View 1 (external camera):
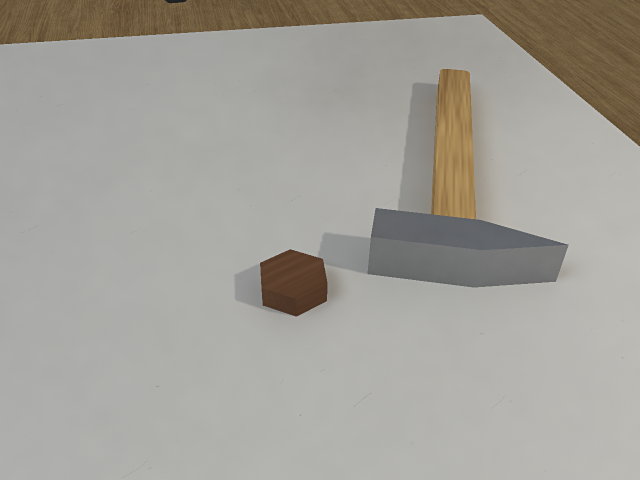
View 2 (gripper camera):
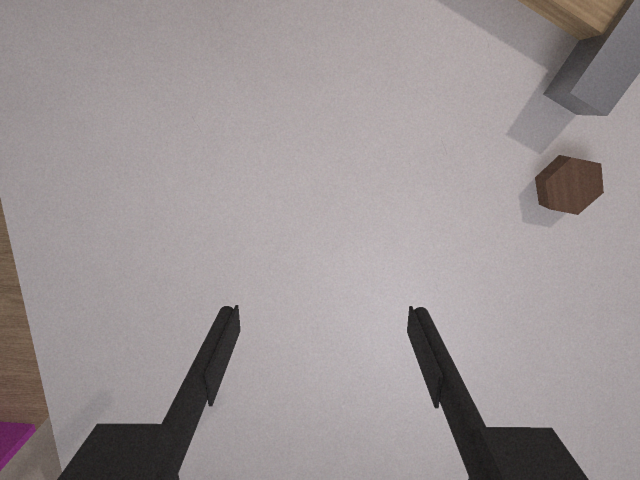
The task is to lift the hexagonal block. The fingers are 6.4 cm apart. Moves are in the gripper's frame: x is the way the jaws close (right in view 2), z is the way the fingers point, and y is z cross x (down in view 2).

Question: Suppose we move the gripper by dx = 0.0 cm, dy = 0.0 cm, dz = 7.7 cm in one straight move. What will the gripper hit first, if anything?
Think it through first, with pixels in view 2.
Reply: Path of the gripper's tip: (323, 318) to (323, 245)
Height above the table: 11.1 cm to 3.3 cm
Nothing is in the way.
Answer: Nothing
